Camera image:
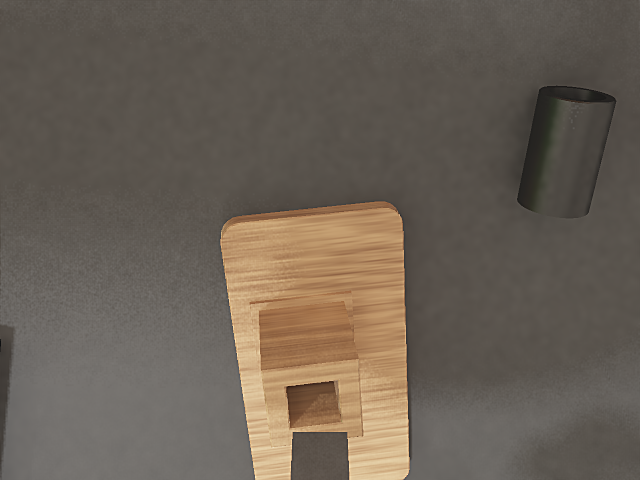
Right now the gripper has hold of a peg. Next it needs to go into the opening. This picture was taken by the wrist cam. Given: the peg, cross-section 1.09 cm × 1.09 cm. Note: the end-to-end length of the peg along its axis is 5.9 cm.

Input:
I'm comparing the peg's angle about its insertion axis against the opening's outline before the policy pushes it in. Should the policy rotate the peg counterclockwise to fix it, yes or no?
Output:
Yes.
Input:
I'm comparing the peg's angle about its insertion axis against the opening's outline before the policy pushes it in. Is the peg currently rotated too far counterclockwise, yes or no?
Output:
No.
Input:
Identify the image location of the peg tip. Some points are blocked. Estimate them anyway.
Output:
[320, 449]
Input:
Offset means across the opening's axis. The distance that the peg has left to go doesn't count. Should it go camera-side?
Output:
Yes.
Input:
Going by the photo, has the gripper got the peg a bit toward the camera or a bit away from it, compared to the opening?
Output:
A bit away from the camera, 1.2 mm.
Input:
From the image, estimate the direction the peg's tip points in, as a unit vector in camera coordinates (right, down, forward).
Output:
[0.00, -0.49, 0.87]
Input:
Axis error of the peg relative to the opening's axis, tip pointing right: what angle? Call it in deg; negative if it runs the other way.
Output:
5.9
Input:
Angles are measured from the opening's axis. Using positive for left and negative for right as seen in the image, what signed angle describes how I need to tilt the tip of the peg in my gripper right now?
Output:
5.9°
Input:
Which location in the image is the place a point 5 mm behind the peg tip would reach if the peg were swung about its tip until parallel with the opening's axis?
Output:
[322, 466]
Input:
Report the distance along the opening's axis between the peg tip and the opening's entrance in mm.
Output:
12.7 mm
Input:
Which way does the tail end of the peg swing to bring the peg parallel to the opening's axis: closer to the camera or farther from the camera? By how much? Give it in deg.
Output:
4.1° closer
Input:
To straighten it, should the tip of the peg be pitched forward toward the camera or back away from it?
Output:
The tip should be pitched back away from the camera.
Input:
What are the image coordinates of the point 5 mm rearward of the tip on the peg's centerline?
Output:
[320, 468]
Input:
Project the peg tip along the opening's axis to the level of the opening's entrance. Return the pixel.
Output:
[314, 409]
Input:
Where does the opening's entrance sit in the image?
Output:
[314, 405]
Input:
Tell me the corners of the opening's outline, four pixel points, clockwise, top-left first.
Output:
[285, 387], [338, 381], [341, 423], [290, 429]
